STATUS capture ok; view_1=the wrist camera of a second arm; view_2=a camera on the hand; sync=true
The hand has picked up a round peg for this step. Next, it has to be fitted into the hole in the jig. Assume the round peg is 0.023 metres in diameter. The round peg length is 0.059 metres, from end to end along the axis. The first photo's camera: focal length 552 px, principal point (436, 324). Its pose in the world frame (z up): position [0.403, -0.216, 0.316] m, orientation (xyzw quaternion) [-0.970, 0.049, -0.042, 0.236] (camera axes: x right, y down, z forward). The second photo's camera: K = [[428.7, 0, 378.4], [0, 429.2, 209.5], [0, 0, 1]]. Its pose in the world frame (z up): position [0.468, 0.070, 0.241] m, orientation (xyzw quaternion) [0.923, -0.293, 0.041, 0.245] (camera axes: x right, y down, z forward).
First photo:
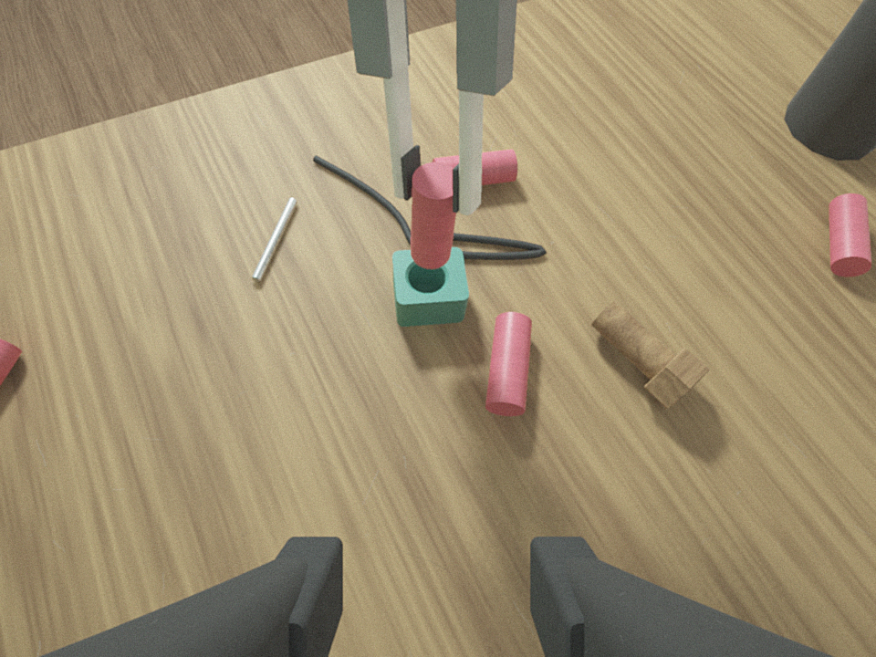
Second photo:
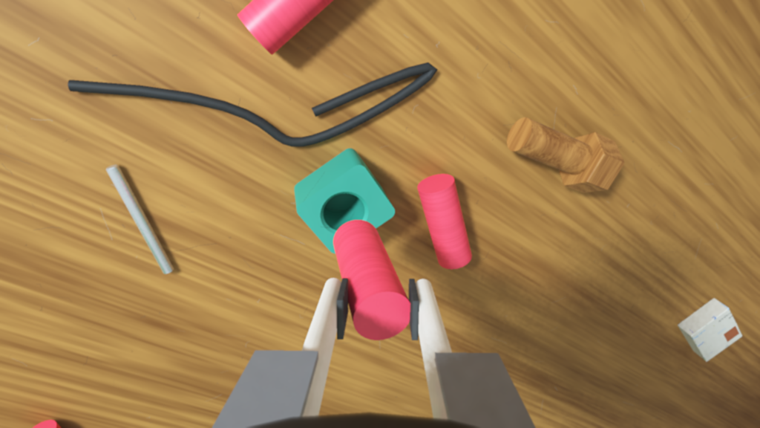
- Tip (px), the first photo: (430, 252)
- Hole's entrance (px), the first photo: (427, 275)
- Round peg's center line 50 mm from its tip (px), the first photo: (435, 192)
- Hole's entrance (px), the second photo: (344, 214)
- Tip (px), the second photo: (356, 240)
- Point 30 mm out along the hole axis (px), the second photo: (353, 240)
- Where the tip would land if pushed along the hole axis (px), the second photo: (347, 215)
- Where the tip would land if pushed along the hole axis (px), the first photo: (428, 278)
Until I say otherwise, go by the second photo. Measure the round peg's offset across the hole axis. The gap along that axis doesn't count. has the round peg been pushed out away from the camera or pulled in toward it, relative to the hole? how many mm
pushed out away from the camera, 2 mm
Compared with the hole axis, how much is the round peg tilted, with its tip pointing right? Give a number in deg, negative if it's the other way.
0
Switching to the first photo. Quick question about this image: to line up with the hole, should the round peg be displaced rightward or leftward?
It should be displaced leftward.
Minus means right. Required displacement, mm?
1 mm
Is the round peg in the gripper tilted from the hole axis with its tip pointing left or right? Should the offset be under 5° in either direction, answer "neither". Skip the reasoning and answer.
neither
